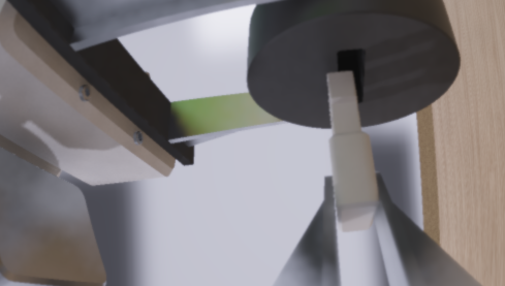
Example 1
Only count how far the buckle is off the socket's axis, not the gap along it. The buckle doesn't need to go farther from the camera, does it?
No, it doesn't.

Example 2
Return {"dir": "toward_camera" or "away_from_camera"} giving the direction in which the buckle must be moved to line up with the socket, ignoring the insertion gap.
{"dir": "toward_camera"}

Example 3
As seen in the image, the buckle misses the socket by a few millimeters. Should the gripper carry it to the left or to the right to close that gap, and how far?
To the right, 3.7 mm

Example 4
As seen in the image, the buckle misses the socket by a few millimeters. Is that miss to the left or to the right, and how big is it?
To the left, 3.7 mm
